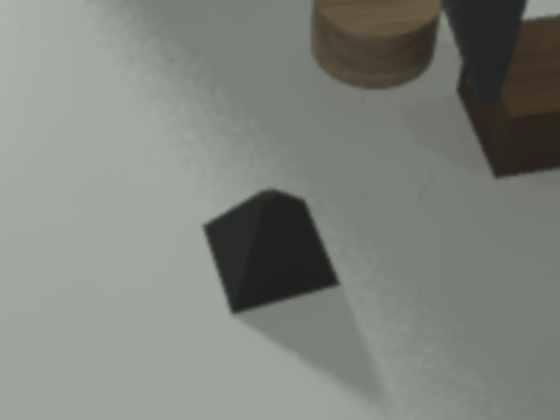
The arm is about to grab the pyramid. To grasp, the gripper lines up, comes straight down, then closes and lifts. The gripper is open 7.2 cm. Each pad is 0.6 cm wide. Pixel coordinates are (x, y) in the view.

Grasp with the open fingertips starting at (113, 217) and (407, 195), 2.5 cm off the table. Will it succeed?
No
